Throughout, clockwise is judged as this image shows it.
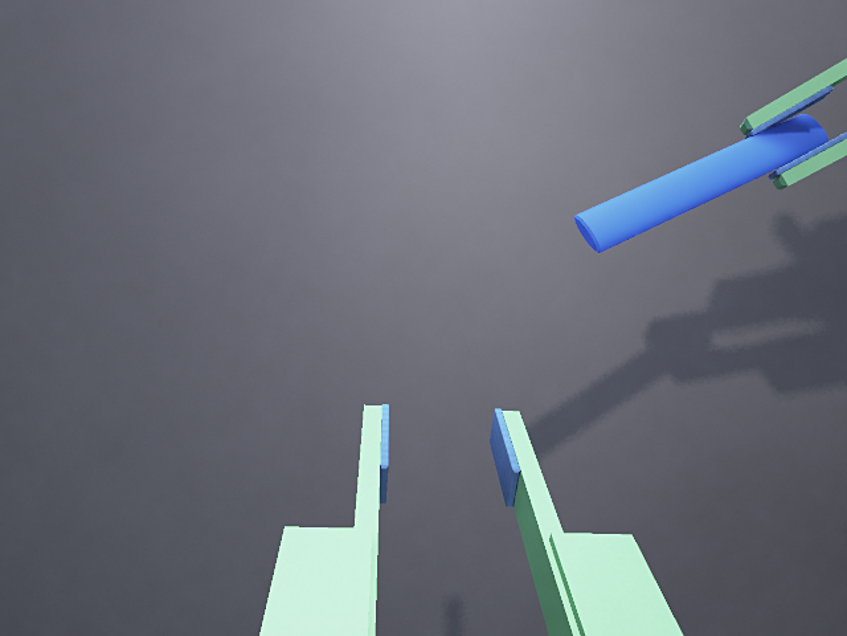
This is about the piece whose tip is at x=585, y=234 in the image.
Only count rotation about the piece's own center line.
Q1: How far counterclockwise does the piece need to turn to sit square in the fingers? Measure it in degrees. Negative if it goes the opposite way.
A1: -10
